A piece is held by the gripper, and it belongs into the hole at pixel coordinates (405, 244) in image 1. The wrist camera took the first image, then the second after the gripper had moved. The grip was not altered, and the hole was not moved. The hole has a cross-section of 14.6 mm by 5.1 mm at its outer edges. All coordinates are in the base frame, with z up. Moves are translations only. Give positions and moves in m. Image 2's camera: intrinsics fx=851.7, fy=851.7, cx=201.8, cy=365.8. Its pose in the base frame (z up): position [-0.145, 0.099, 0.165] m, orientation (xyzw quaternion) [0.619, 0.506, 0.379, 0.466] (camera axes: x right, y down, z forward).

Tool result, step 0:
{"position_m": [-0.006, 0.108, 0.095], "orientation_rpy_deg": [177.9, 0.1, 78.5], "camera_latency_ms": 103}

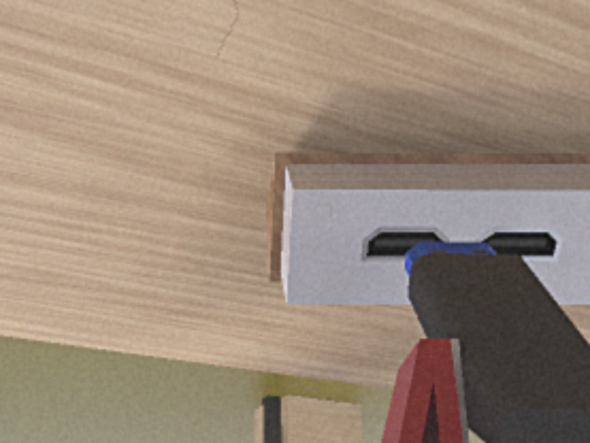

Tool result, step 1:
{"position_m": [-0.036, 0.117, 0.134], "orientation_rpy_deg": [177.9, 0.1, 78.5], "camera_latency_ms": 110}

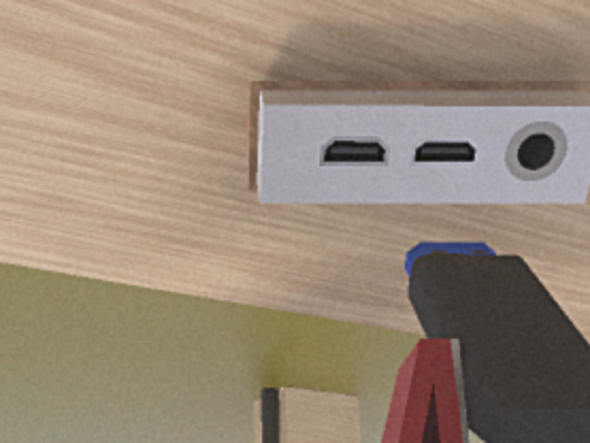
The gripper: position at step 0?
[-0.006, 0.108, 0.095]
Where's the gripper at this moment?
[-0.036, 0.117, 0.134]
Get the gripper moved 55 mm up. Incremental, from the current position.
[0.000, 0.000, 0.055]
